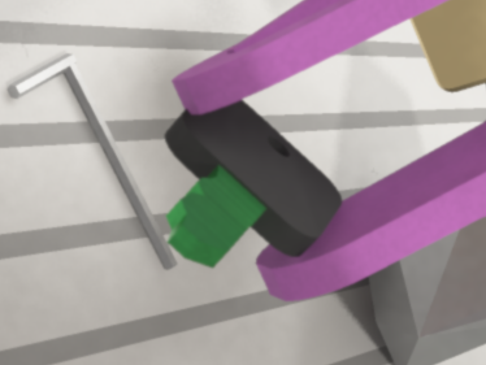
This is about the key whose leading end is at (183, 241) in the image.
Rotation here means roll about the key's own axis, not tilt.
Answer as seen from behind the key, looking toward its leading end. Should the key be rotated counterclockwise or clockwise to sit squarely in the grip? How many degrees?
Counterclockwise, 26°
